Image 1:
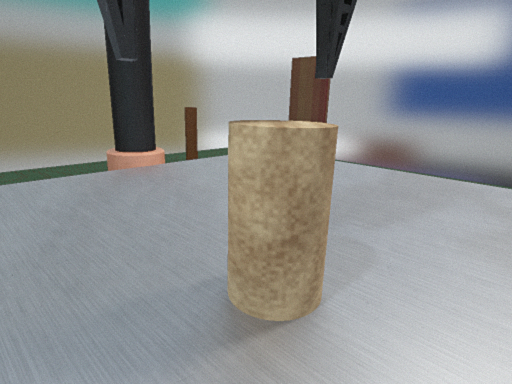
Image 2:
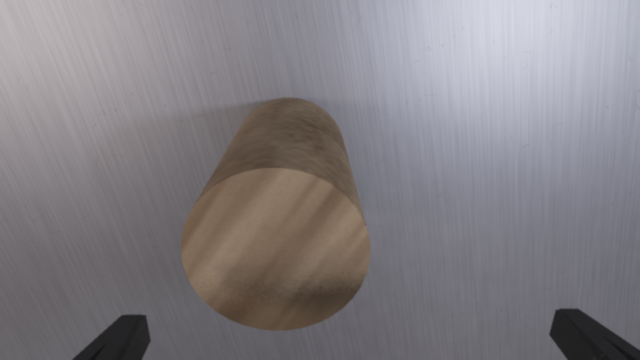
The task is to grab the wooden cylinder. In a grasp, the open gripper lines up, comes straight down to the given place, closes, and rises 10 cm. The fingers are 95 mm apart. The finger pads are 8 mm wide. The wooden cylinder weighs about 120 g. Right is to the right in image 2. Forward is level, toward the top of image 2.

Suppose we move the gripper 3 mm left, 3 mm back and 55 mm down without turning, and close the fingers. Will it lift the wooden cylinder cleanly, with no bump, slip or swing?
Yes
